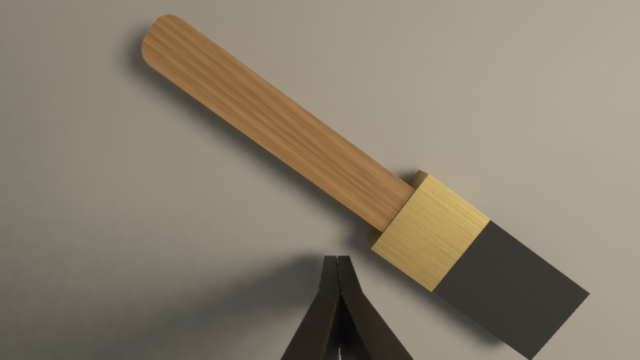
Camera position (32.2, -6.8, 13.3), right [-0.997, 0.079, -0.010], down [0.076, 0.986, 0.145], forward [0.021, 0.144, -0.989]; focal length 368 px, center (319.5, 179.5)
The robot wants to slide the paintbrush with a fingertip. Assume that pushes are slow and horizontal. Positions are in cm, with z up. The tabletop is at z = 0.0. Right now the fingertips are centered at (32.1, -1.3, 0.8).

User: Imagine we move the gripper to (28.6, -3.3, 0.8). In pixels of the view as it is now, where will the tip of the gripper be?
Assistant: (433, 221)

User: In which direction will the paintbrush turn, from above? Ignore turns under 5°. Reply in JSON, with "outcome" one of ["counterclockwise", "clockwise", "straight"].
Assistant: {"outcome": "counterclockwise"}
